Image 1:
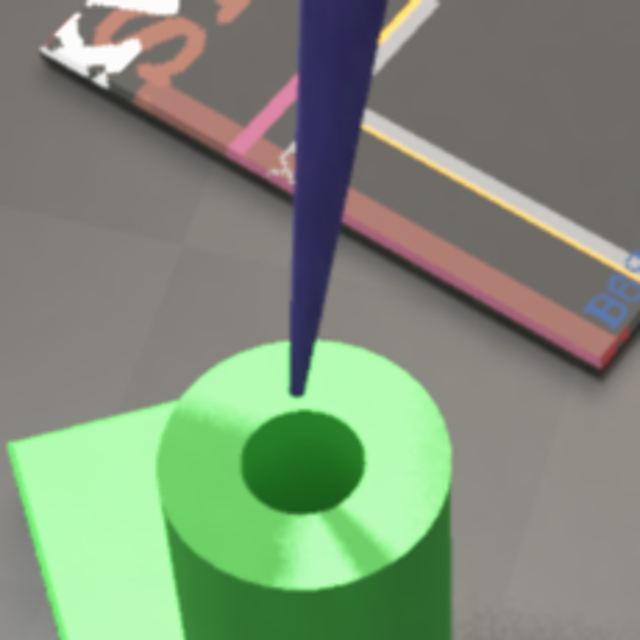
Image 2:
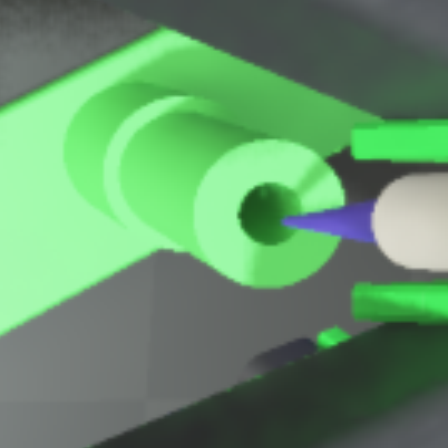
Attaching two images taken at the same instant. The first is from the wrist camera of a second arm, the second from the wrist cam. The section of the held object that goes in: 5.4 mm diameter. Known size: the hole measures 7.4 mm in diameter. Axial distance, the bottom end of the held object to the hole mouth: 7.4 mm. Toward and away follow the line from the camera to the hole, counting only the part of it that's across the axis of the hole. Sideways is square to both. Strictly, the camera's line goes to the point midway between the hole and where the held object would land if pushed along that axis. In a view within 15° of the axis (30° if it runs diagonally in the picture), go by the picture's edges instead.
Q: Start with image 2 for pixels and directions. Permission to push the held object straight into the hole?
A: Not yet. Tilt the held object's back end 6° toward the bottom of the picture and 3° to the far side, pivoting on its tip. Then slide it straight in.
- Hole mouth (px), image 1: (303, 462)
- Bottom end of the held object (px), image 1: (296, 390)
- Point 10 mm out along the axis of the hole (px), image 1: (294, 362)
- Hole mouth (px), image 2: (270, 213)
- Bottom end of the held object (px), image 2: (287, 221)
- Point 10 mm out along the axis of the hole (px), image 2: (292, 224)
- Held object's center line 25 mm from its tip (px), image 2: (349, 221)
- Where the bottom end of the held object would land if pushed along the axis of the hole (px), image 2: (271, 213)
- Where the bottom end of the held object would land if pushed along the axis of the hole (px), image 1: (303, 463)
